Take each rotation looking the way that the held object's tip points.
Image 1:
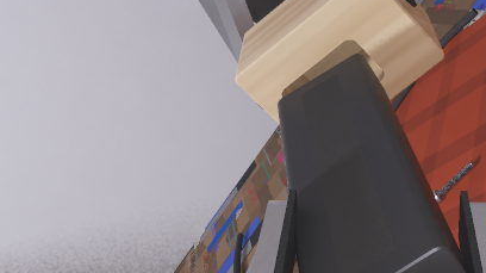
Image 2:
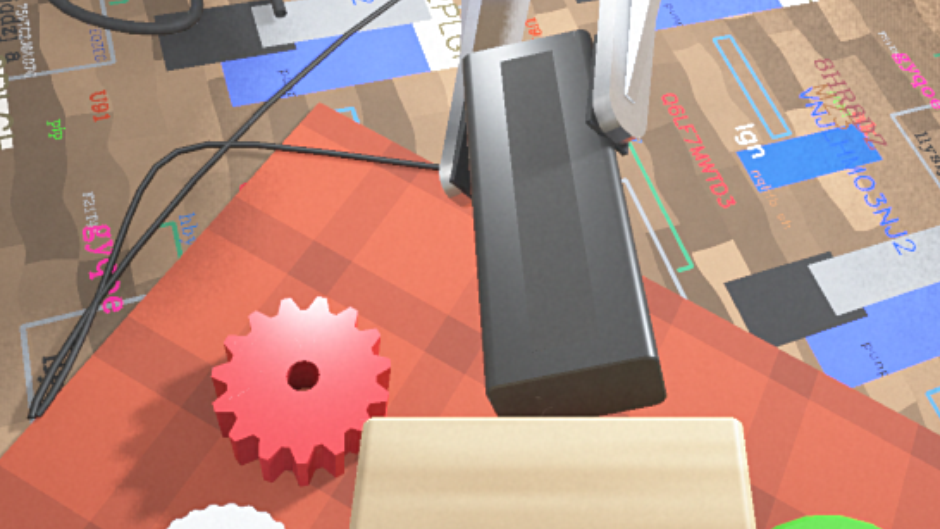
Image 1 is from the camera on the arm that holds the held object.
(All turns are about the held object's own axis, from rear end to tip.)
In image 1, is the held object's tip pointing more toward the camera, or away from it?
Away
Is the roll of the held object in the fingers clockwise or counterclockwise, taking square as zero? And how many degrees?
Counterclockwise, 29 degrees
